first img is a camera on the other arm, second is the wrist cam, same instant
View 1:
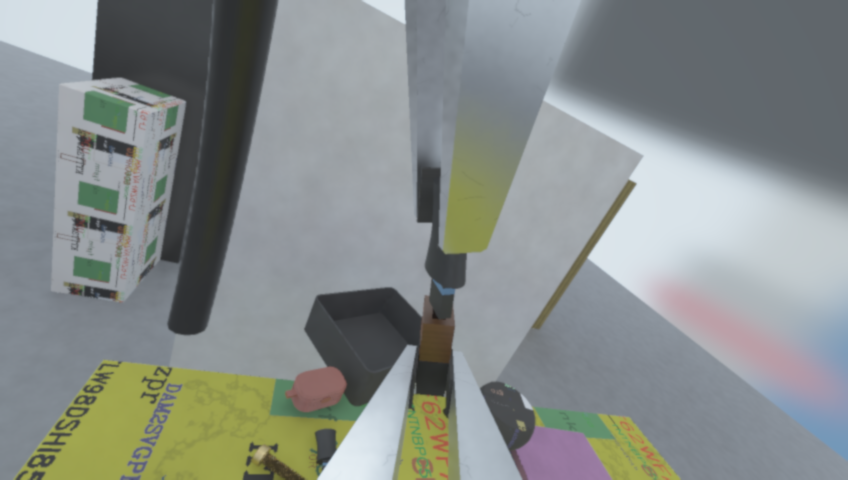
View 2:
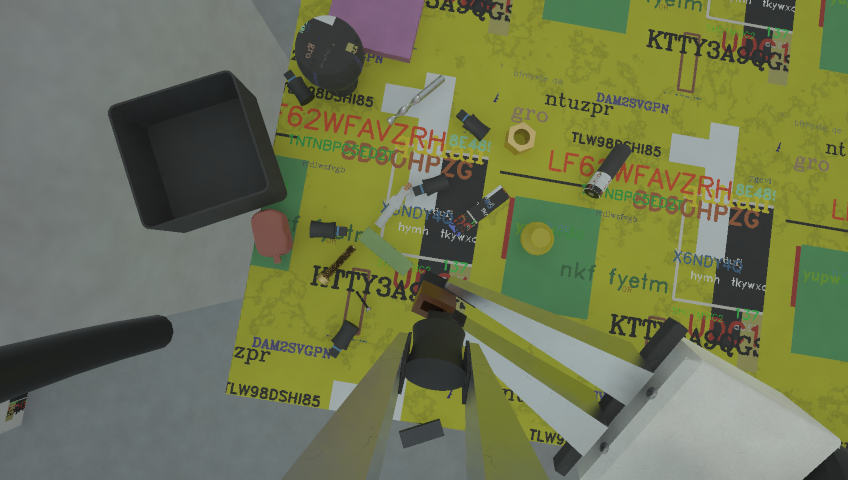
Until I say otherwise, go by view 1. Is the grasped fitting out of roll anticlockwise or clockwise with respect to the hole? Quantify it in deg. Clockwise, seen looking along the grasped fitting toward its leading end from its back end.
anticlockwise, 18°
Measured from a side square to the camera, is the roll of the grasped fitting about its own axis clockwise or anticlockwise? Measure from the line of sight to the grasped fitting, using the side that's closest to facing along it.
anticlockwise
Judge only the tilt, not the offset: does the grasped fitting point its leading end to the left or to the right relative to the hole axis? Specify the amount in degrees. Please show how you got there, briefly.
Leading end at (439, 309)
10 mm back along its center line: (442, 283)
If it were straight, that would be at (442, 283)
The difference has a component of 0.0 px to the right
At about 3.05 px/mm, that's 0.0 / 3.05 = 0.0 mm
Its back end leans asin(0.0 / 10) = 0° that way
Answer: 0°
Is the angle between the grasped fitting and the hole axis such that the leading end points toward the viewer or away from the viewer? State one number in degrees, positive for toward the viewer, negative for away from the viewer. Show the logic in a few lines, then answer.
If it were straight, the grasped fitting would be seen about 57° from end-on
It's seen about 57° from end-on
Its back end leans 57 - 57 = 0°
Answer: 0
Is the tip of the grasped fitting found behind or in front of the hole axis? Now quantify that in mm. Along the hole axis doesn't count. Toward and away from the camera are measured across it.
in front, 3.7 mm
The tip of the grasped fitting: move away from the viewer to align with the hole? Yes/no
yes
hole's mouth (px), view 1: (438, 309)
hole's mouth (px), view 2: (433, 309)
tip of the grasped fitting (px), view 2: (440, 315)
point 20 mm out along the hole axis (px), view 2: (430, 331)
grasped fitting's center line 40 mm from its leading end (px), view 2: (435, 368)
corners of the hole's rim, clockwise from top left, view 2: (423, 300), (447, 310), (442, 319), (419, 308)
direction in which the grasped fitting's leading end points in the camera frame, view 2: [0.09, -0.24, 0.97]
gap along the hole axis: 2.5 mm
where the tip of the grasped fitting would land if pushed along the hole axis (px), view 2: (440, 313)
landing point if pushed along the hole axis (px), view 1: (438, 315)
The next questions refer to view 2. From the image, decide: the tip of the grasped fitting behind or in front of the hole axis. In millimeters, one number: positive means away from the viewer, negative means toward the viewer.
1.3
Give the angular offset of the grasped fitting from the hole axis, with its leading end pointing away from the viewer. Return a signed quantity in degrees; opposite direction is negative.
0
